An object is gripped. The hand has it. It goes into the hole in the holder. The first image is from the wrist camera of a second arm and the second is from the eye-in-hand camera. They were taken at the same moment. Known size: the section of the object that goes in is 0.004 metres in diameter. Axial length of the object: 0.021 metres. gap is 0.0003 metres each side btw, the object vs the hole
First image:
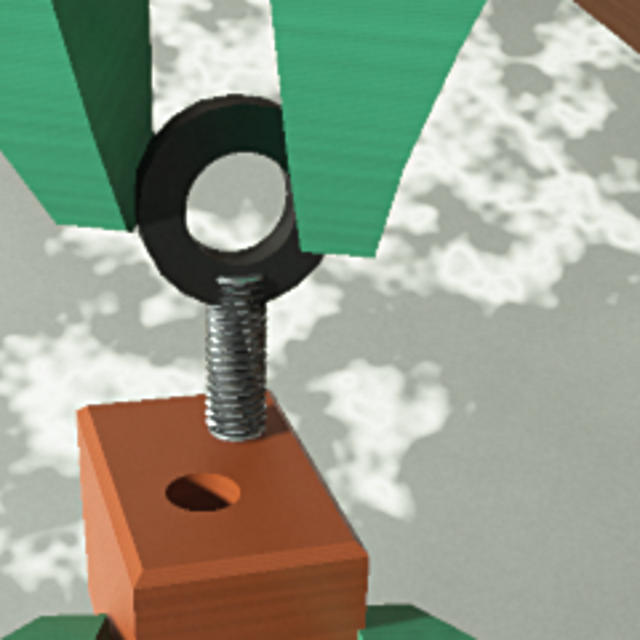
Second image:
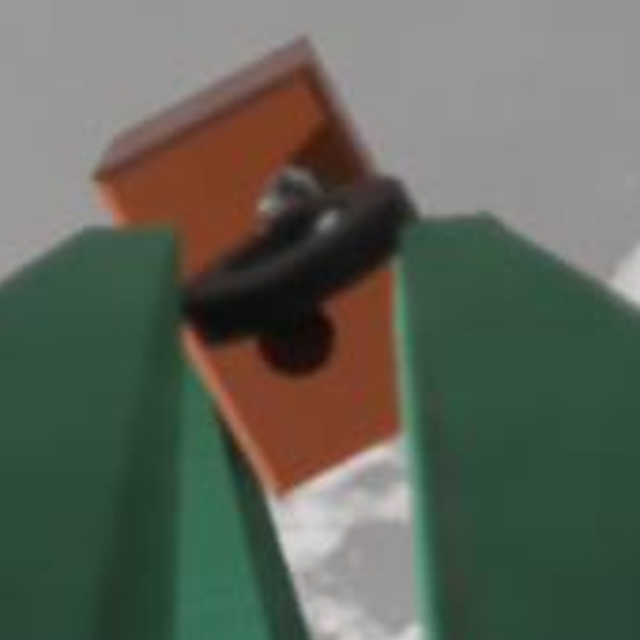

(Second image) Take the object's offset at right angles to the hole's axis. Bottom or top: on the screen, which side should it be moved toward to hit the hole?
bottom

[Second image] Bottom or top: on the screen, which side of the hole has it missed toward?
top
